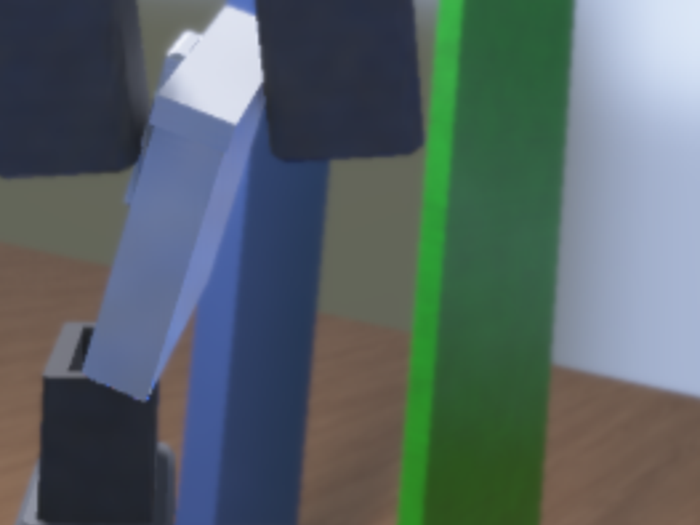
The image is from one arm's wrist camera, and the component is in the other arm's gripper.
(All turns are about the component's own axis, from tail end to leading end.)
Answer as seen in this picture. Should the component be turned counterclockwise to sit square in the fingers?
yes
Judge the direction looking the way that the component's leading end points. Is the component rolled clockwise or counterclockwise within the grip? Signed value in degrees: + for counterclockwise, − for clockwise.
-10
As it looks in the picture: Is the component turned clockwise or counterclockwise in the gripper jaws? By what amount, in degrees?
clockwise, 10 degrees
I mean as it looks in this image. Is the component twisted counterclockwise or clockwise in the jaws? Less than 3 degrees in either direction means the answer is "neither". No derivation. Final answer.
clockwise
